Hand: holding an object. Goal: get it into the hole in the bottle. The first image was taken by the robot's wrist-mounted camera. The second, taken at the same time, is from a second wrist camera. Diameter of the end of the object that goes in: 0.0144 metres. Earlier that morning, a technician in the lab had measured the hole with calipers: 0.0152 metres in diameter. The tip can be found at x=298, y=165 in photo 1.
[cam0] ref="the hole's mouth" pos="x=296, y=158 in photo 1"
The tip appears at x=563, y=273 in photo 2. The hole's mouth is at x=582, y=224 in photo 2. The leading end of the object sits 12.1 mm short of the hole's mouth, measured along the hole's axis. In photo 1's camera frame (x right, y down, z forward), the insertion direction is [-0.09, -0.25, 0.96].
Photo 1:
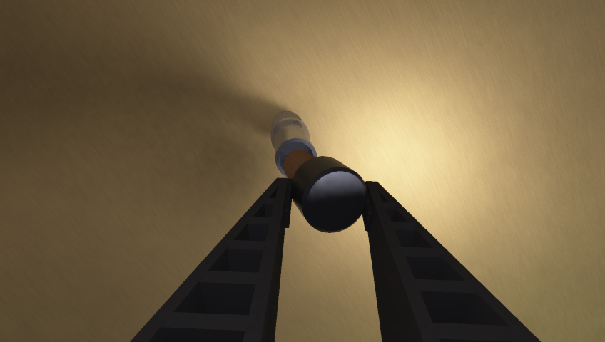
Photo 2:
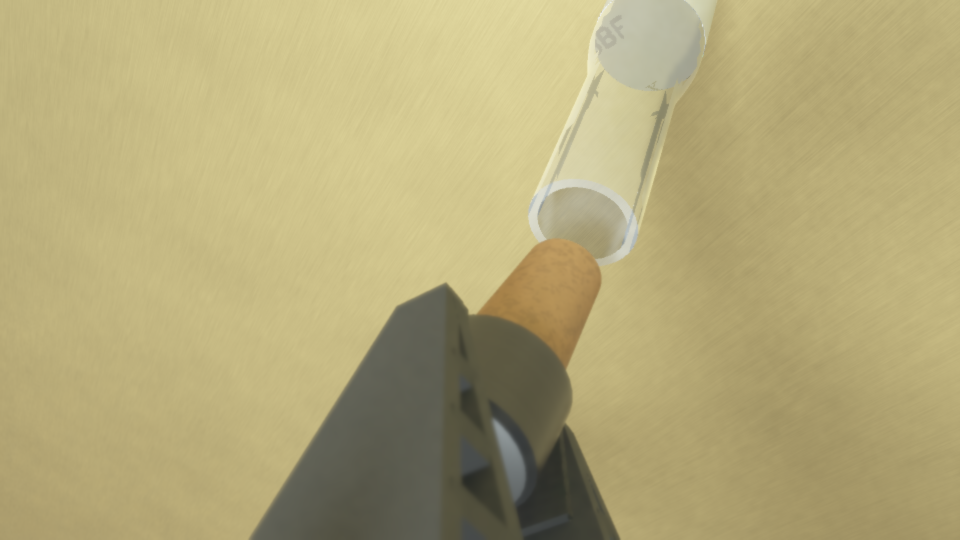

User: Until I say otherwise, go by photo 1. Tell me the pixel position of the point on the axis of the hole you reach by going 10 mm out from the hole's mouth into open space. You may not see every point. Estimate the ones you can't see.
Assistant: x=297, y=164
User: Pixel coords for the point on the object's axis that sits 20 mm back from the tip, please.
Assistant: x=313, y=179
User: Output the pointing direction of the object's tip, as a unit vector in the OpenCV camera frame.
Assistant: [-0.29, -0.27, 0.92]
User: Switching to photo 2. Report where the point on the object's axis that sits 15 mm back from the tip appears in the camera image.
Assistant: x=529, y=327
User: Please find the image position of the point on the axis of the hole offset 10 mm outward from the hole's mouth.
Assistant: x=567, y=264
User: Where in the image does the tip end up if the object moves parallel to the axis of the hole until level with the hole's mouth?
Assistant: x=580, y=224
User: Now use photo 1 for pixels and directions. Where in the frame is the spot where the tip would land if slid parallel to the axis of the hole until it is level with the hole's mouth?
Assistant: x=296, y=158
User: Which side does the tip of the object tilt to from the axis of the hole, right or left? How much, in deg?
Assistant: 12° left
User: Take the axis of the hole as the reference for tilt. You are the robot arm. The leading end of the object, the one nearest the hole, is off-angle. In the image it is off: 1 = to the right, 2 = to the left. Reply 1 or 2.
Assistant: 2
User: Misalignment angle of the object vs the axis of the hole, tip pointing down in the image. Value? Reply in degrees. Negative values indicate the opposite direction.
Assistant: -1
